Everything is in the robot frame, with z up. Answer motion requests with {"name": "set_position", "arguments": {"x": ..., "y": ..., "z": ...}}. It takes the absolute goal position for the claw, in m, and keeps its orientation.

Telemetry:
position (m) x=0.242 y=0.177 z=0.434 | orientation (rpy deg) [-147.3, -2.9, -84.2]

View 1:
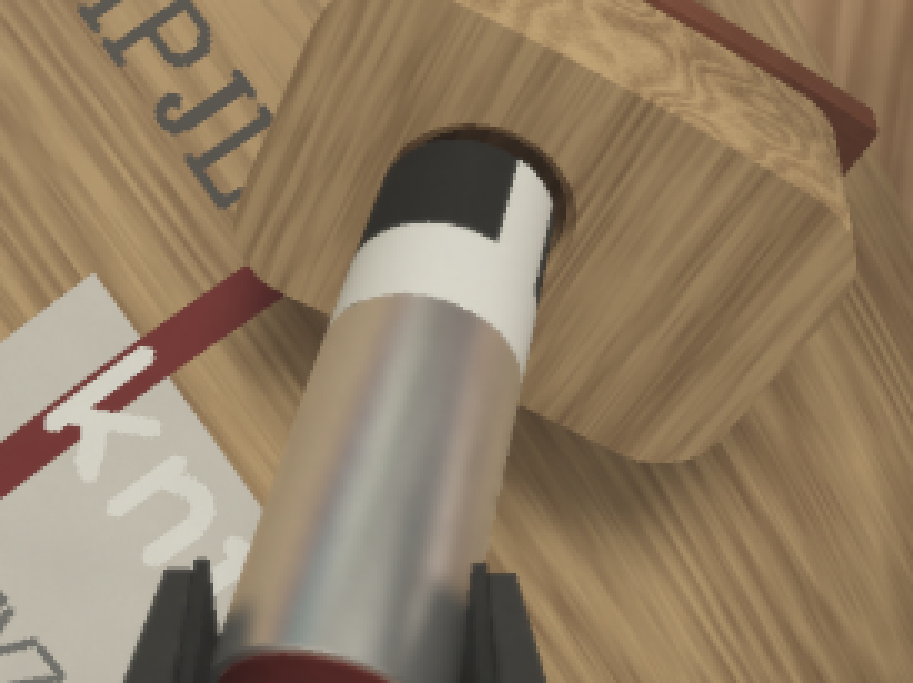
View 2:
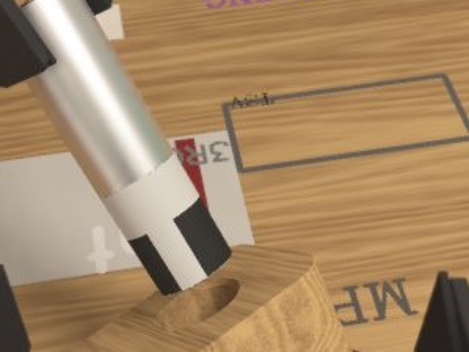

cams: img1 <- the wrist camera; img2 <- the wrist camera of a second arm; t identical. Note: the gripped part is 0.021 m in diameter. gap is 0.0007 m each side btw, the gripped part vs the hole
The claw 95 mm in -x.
{"name": "set_position", "arguments": {"x": 0.147, "y": 0.177, "z": 0.434}}
